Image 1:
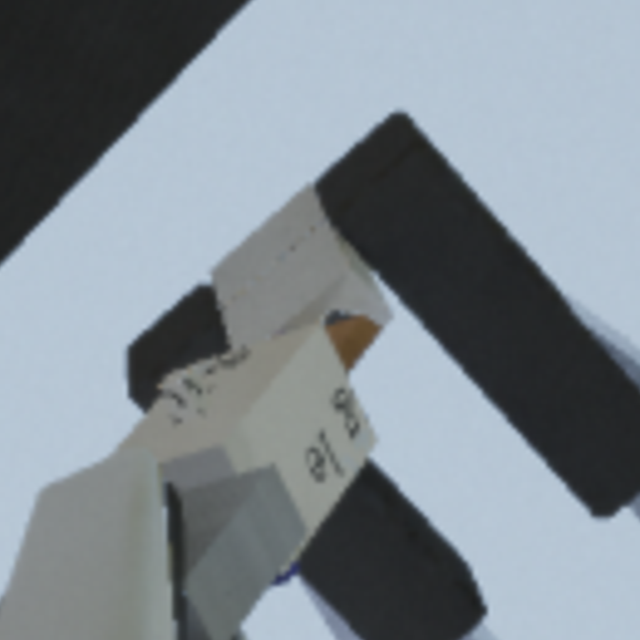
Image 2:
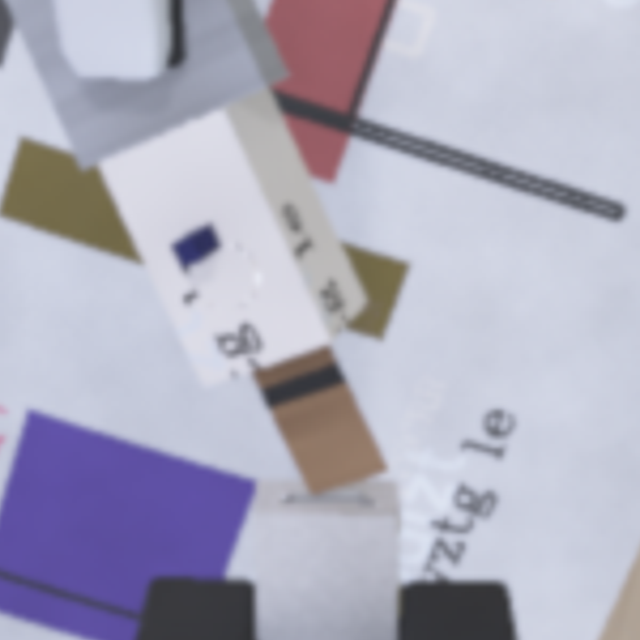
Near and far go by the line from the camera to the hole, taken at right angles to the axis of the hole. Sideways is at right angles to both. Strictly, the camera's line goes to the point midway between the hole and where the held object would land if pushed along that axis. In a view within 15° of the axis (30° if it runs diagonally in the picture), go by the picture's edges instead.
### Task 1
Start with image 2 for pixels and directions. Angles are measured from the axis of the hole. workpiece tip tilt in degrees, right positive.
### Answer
24.9

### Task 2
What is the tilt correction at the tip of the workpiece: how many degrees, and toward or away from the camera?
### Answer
12.6° away from the camera

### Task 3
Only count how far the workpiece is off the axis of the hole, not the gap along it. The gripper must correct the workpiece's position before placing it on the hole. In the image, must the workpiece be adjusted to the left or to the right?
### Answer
To the left
